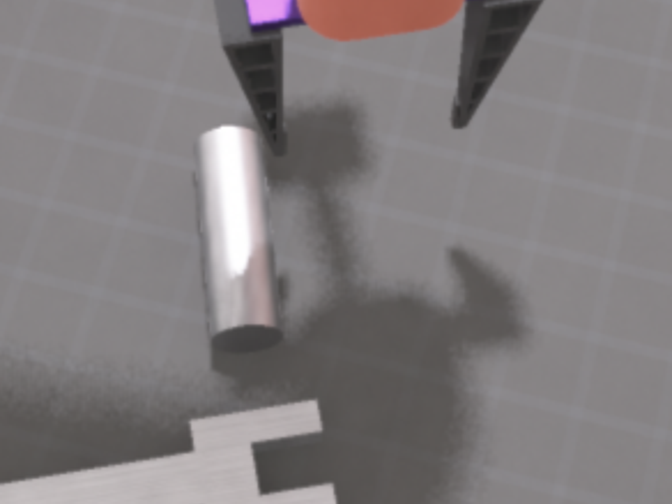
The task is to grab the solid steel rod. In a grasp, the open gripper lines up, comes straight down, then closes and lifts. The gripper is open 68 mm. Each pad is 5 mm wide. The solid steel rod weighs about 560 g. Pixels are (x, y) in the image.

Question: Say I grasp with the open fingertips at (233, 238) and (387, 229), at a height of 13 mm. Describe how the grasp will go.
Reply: A finger hits the solid steel rod on the way in.
